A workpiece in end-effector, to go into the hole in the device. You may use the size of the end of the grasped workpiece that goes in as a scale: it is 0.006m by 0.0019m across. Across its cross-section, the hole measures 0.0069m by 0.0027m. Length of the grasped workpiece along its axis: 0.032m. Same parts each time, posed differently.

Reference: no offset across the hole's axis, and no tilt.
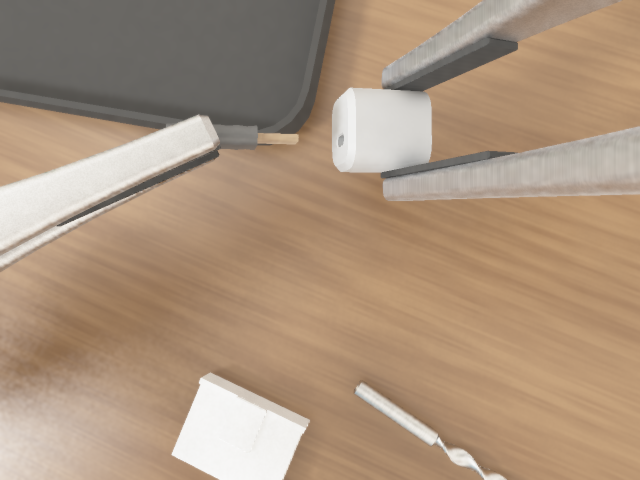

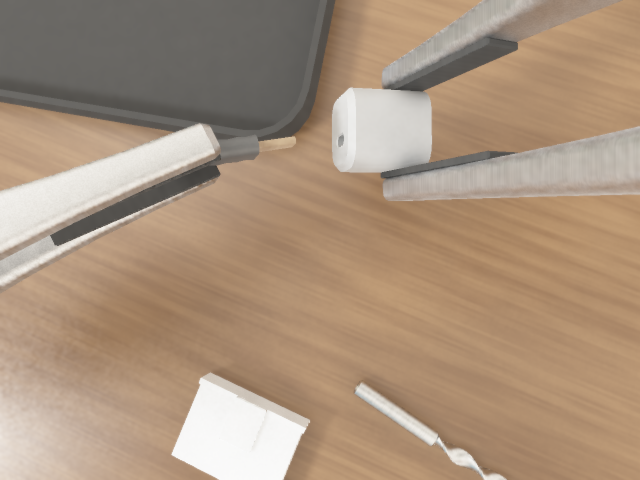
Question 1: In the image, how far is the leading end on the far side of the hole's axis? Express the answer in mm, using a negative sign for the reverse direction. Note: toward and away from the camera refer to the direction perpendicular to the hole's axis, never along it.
3.8
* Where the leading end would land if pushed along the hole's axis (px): [336, 143]
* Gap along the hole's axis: 11.8 mm

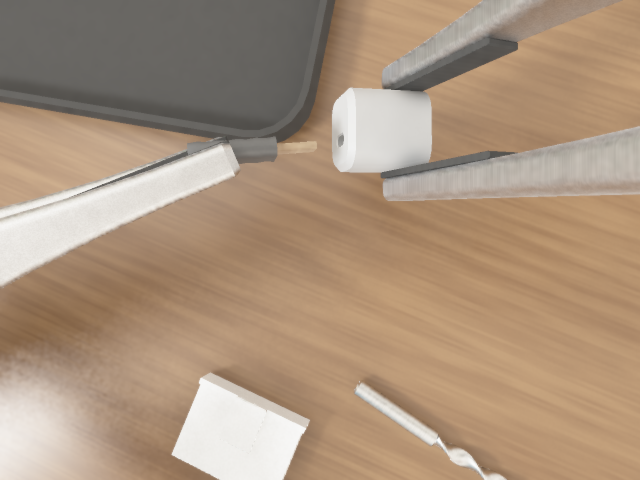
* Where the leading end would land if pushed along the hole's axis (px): [340, 147]
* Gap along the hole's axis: 6.8 mm
